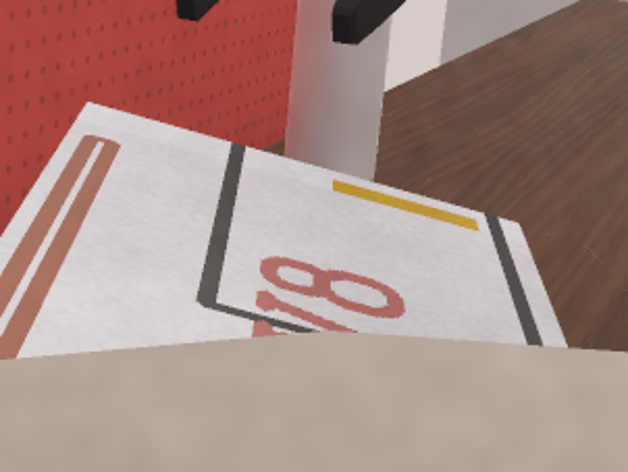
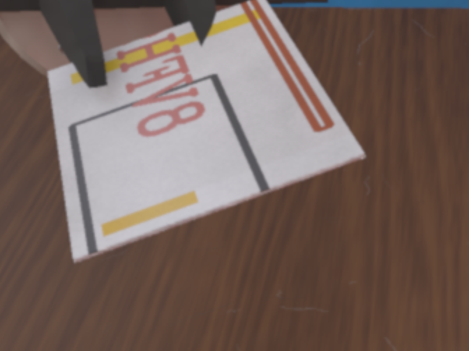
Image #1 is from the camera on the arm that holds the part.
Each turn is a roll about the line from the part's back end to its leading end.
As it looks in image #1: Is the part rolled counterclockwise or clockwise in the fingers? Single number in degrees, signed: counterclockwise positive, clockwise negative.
-17
